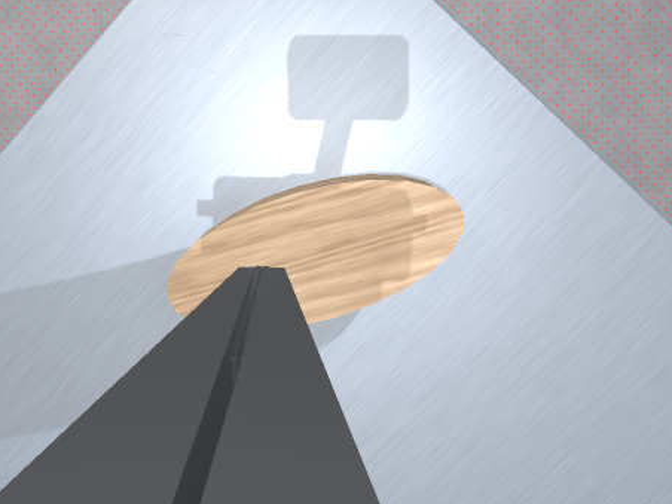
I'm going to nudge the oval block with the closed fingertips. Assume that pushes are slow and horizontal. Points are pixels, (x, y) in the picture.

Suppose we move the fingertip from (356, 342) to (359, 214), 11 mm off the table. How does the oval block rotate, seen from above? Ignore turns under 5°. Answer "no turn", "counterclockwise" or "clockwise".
counterclockwise
